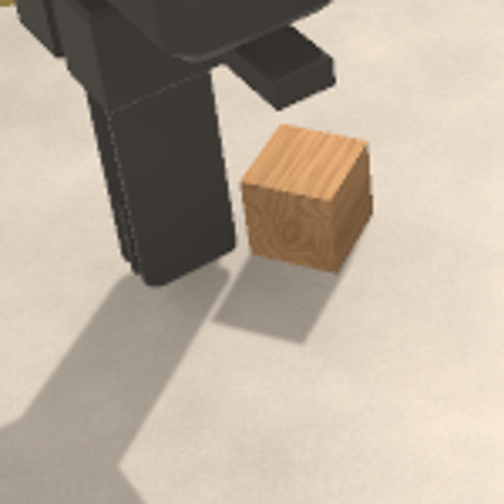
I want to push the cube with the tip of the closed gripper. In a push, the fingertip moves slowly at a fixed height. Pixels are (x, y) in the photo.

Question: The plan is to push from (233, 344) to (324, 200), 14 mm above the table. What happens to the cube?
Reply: It slides, and turns counterclockwise by about 50° (seen from above).
